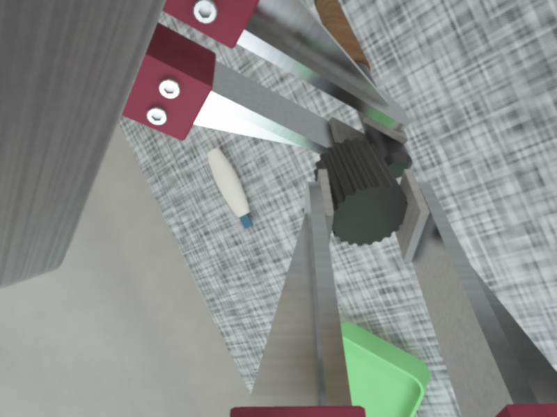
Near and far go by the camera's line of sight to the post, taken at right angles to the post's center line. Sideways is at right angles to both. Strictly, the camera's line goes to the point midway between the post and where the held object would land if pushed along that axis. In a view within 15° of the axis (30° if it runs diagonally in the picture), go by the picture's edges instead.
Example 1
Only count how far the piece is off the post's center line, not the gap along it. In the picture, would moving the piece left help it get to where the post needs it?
No
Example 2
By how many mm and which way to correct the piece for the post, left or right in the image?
11.4 mm right
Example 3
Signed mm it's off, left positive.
11.4 mm
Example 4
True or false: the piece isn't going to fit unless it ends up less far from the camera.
False
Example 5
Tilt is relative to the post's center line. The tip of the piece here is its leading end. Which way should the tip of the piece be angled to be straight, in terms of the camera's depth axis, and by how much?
Toward the camera, 3°
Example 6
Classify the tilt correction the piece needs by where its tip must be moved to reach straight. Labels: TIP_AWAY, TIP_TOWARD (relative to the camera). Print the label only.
TIP_TOWARD
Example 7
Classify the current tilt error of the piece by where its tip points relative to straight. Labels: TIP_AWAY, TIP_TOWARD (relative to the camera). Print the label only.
TIP_AWAY
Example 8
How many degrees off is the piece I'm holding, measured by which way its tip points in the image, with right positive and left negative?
-5°
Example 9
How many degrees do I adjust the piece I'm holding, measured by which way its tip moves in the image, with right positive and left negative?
5°
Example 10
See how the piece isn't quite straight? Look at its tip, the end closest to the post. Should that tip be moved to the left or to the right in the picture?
Right
